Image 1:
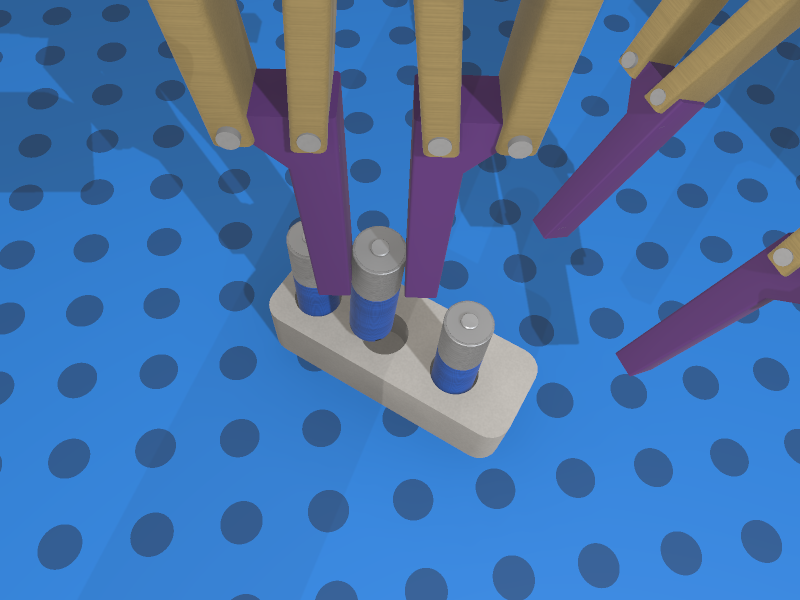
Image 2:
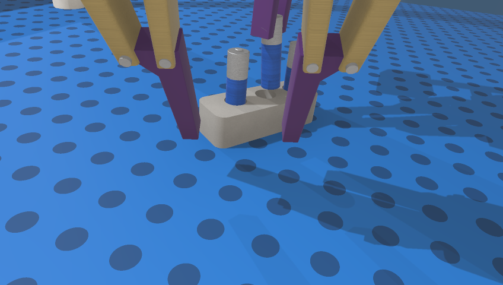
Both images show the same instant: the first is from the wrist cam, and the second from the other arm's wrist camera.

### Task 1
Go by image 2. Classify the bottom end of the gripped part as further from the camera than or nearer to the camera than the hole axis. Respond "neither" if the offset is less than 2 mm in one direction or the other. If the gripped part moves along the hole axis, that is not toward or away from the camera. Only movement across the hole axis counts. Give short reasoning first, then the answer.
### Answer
Image 2: leading end at [270, 86], hole at [265, 93]
Image 1: leading end at [371, 321], hole at [384, 332]
Let g be the gap along the axis, d the offset away from image 2's camera, and s the offset to the right in image 2
s ≈ 3.0 mm
In image 2 it looks 6.1 mm out along the axis: 0.92 g + 0.4 d = 6.1
In image 1 it looks -4.6 mm across the axis (right is positive): -0.93 d - 0.37 s = -4.6
Solving: g = 5.0 mm, d = 3.8 mm
So: further
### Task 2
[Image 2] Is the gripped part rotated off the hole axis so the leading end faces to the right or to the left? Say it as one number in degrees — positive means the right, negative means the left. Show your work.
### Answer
Leading end at [270, 86]
30 mm back along its center line: [271, 46]
If it were straight, that would be at [275, 46]
The difference has a component of 4.0 px to the left
At about 1.43 px/mm, that's 4.0 / 1.43 = 2.8 mm
Its rear end leans asin(2.8 / 30) = 5° that way, so its leading end points to the right
So: 5
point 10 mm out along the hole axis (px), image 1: [385, 319]
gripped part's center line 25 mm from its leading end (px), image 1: [375, 289]
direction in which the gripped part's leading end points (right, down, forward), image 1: [-0.09, 0.40, 0.91]
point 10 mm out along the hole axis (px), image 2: [267, 81]
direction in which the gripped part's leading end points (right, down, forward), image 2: [0.01, 0.84, 0.54]
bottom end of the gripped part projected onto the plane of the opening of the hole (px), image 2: [269, 92]
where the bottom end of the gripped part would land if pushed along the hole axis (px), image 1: [371, 328]
